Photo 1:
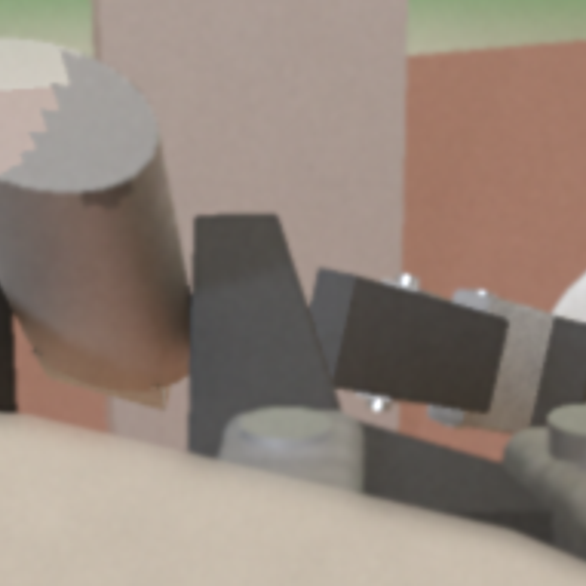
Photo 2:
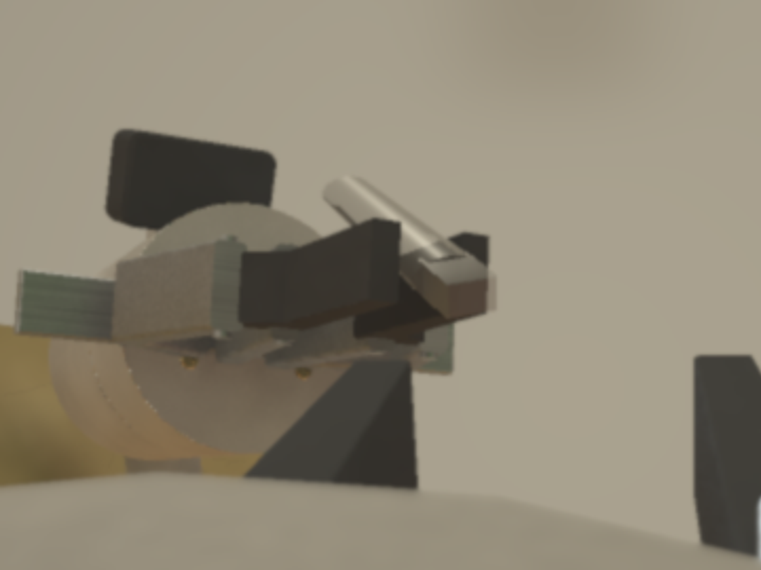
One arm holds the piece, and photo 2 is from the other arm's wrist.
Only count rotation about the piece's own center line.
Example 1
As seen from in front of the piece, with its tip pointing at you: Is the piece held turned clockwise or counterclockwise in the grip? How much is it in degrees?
16.5° counterclockwise
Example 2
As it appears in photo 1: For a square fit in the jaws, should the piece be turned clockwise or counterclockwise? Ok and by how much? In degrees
16.5° counterclockwise
